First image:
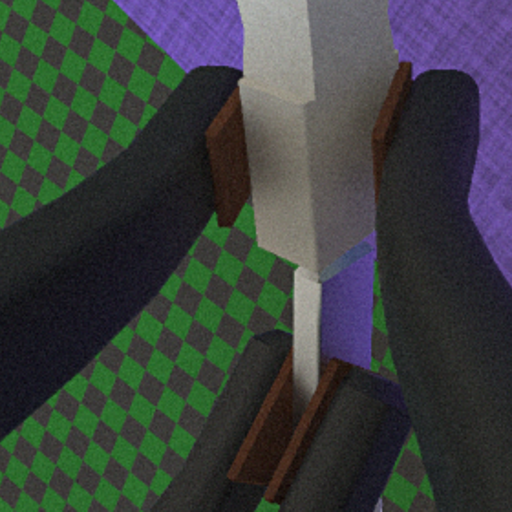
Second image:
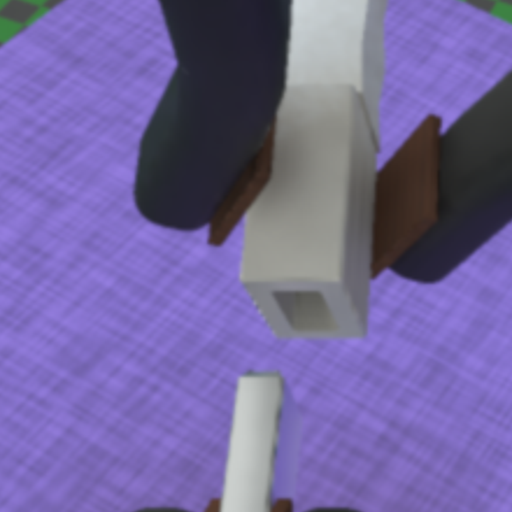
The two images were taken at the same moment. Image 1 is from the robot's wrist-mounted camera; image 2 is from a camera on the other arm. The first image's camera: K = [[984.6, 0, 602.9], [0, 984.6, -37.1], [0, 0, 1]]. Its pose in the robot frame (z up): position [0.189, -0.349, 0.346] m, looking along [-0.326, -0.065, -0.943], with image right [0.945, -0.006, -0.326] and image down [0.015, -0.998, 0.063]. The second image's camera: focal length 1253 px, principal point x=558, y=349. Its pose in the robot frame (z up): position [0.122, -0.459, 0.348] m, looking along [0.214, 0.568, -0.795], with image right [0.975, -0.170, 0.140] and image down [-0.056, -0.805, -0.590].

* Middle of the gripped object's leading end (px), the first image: x=334, y=226
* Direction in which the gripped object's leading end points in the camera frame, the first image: [-0.03, 0.93, 0.36]
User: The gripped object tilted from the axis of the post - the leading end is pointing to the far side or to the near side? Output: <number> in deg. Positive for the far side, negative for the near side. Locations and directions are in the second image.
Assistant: 7.0
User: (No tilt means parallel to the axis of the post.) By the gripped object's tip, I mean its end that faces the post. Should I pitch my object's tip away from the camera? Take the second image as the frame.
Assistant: No.
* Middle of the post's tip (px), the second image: x=272, y=389
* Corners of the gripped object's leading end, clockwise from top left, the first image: x=255, y=247, x=349, y=183, x=408, y=207, x=317, y=276
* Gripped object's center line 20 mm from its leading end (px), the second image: x=320, y=126
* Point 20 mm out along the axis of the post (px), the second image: x=294, y=212
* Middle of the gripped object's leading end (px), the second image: x=306, y=311
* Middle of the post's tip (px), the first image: x=335, y=251
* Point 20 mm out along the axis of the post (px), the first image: x=339, y=95
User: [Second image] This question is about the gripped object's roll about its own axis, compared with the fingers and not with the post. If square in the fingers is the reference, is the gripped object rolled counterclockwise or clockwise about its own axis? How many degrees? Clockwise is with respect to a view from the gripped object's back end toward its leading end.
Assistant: 30.8° clockwise
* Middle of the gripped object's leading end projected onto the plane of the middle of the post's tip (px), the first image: x=333, y=275
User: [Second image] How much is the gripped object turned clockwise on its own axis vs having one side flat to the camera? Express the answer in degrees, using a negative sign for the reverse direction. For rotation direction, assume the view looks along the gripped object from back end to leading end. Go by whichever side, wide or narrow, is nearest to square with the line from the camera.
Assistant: 13.5
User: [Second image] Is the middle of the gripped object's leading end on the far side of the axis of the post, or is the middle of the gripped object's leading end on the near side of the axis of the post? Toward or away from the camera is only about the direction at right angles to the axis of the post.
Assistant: Near side
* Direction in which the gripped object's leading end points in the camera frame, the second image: [0.00, 0.93, -0.36]
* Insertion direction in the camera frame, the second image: [0.00, 0.88, -0.47]
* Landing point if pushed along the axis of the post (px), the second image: x=300, y=370
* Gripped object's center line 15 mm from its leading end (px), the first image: x=324, y=108
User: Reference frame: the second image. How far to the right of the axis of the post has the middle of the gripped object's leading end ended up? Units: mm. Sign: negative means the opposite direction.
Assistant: 2.3
